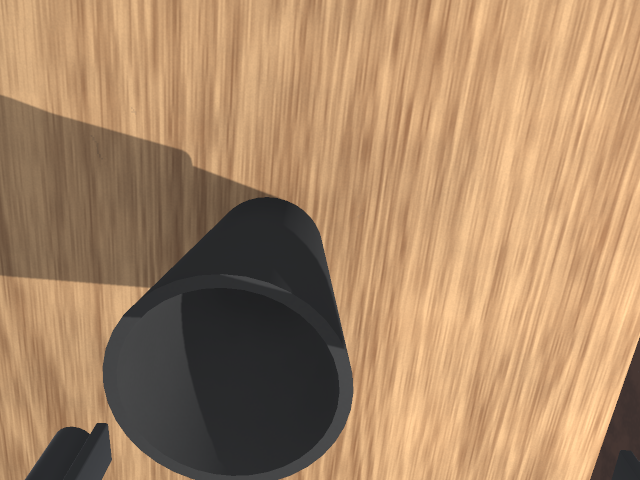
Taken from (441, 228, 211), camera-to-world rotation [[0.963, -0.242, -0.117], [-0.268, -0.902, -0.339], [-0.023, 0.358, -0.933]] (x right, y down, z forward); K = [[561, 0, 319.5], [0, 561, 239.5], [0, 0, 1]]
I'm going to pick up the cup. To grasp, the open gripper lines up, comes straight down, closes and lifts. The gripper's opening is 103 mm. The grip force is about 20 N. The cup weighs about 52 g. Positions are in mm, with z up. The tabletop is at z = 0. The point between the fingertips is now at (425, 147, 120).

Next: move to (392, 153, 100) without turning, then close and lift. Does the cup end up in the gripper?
No.

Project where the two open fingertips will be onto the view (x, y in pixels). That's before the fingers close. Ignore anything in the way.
(6, 391) and (431, 413)

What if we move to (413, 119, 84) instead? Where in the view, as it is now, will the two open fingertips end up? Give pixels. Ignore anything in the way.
(157, 441) and (520, 460)
